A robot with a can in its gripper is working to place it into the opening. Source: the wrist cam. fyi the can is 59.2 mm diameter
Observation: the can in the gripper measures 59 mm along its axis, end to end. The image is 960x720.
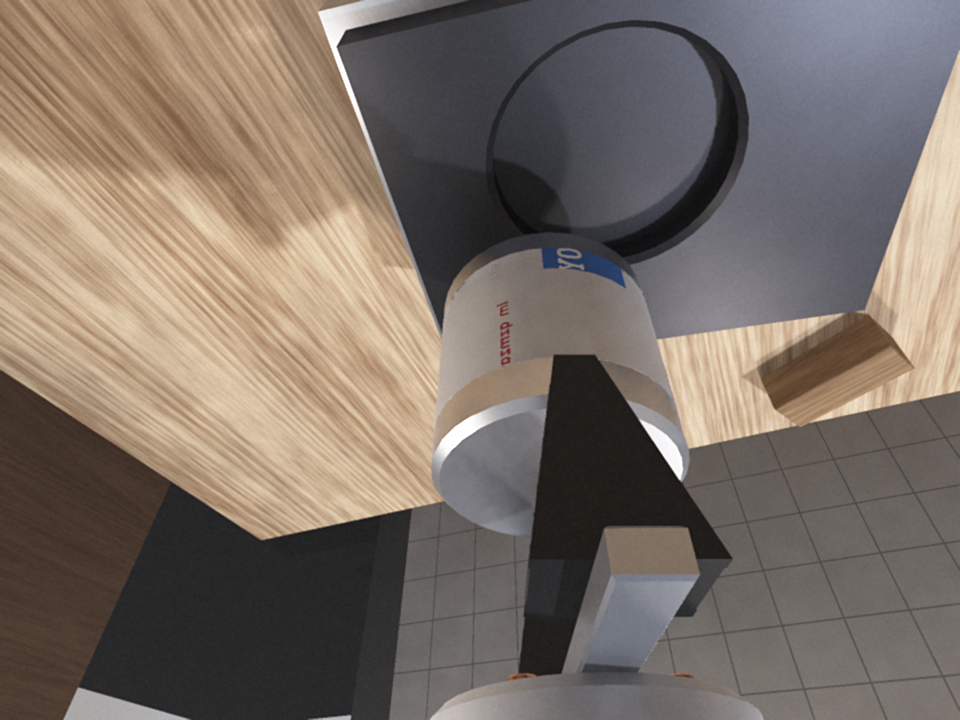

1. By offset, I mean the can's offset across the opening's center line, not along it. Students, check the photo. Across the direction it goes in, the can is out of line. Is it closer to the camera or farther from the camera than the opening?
Farther
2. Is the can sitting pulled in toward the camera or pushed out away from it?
Pushed out away from the camera, 31 mm.
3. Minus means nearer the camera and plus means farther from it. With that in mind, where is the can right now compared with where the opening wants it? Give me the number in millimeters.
+31 mm
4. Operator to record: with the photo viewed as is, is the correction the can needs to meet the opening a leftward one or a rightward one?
Rightward
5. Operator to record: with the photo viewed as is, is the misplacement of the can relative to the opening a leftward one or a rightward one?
Leftward
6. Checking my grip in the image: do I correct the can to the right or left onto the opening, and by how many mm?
Right, 28 mm
